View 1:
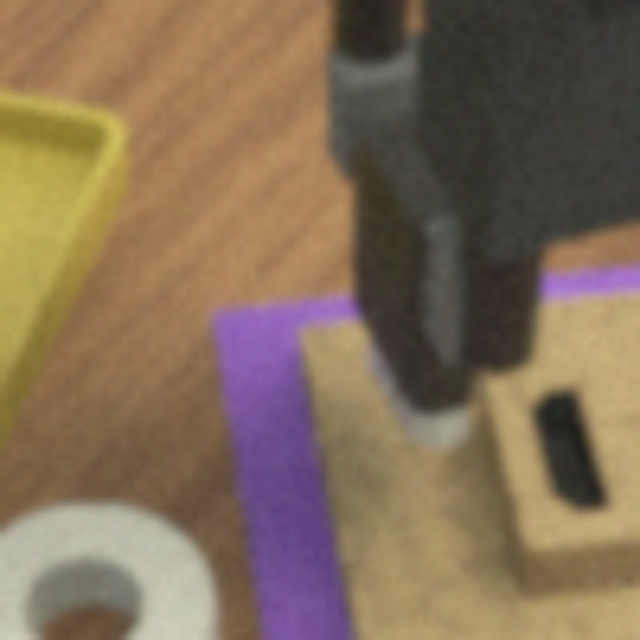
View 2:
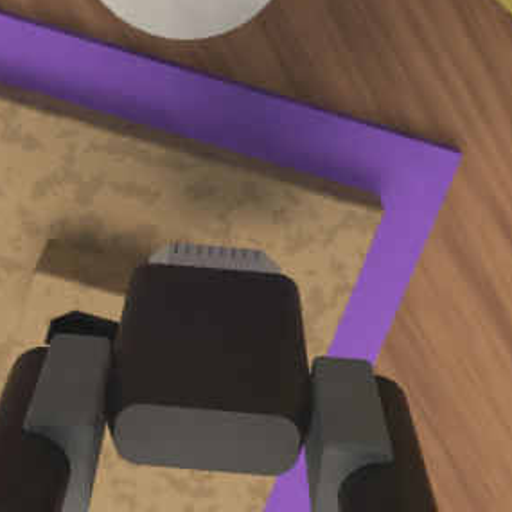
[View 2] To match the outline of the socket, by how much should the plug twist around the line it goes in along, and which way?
Clockwise, 12.6°.
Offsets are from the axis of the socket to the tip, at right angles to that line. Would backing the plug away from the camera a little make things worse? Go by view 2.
No
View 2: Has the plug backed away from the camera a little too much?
No
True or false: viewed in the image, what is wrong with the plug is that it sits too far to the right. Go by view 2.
True
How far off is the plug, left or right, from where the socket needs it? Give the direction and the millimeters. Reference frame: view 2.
15.3 mm right
